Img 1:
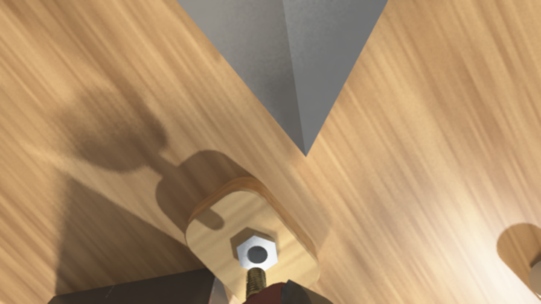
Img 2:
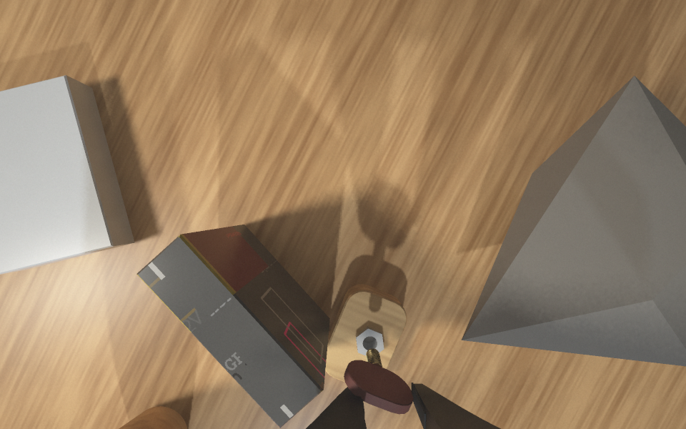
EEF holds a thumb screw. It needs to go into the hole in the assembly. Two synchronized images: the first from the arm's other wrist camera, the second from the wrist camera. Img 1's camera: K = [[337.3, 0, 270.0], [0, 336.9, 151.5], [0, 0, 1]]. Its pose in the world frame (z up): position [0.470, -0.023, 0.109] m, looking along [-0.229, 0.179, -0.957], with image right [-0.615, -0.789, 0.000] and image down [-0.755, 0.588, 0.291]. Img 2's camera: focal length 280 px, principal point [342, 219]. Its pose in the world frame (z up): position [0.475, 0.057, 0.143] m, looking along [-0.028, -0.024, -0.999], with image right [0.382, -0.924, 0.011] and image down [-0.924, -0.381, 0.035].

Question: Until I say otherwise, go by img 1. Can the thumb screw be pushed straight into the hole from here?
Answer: No. Tilt the thumb screw's tail end 3° left, pivoting on its tip. Then slide it straight in.
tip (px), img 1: [256, 274]
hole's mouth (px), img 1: [257, 254]
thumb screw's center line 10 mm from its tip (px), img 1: [256, 299]
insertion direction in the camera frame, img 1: [0.00, -0.29, 0.96]
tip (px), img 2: [372, 354]
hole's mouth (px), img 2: [370, 343]
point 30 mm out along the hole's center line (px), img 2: [379, 382]
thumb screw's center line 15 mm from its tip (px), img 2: [377, 377]
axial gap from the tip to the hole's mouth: 1.00 cm
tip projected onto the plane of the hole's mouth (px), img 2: [370, 343]
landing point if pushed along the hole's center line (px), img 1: [257, 254]
